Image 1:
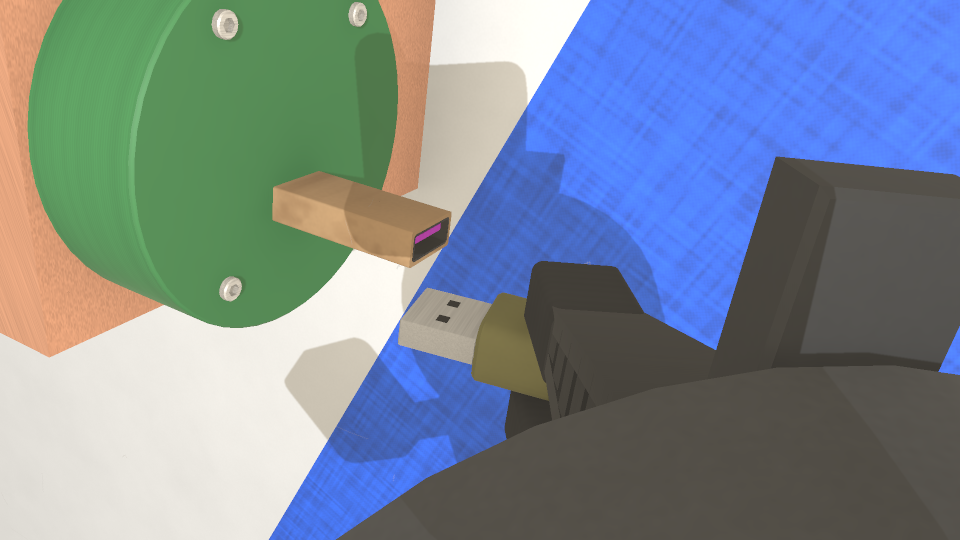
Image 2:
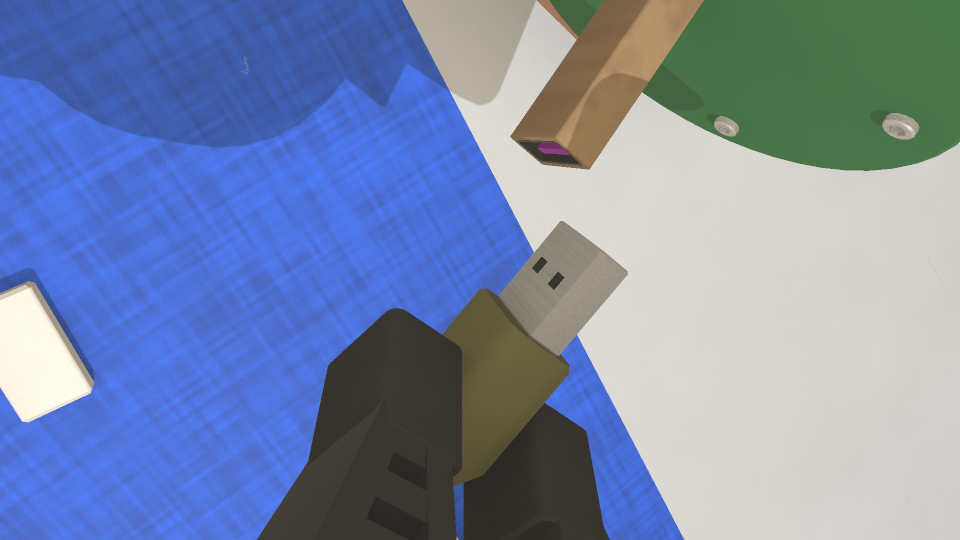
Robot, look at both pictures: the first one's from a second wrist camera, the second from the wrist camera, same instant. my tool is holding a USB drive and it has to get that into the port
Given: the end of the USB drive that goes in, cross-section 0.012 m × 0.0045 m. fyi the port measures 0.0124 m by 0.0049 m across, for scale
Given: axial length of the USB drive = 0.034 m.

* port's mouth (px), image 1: (431, 239)
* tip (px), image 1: (412, 314)
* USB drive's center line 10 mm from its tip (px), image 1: (473, 330)
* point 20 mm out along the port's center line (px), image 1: (525, 270)
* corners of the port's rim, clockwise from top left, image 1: (415, 236), (448, 218), (445, 241), (413, 260)
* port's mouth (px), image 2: (548, 152)
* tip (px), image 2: (593, 244)
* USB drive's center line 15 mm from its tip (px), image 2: (509, 345)
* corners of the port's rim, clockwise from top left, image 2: (518, 141), (556, 143), (580, 164), (540, 160)
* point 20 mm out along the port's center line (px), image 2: (471, 264)
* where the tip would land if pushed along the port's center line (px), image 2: (652, 156)
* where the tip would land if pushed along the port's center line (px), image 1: (348, 290)
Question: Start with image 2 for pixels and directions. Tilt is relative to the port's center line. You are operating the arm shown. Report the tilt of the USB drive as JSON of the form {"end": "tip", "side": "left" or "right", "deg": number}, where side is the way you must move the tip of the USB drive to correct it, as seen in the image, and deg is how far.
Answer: {"end": "tip", "side": "left", "deg": 5}
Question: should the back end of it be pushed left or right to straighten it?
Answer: right
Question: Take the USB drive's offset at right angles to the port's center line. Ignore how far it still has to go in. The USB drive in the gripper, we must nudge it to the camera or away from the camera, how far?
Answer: Away from the camera, 23.9 mm.
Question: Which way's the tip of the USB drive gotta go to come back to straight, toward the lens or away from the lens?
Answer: Away
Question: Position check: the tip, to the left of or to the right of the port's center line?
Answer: right
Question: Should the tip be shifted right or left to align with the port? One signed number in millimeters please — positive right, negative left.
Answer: -11.4
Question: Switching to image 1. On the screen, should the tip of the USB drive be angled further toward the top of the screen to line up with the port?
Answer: Yes
